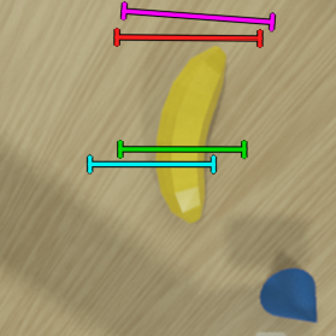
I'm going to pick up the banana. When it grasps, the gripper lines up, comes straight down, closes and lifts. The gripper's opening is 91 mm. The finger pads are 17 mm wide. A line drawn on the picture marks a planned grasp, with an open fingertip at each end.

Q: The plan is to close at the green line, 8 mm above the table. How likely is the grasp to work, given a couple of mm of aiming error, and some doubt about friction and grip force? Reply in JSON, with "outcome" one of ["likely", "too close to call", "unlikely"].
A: {"outcome": "likely"}
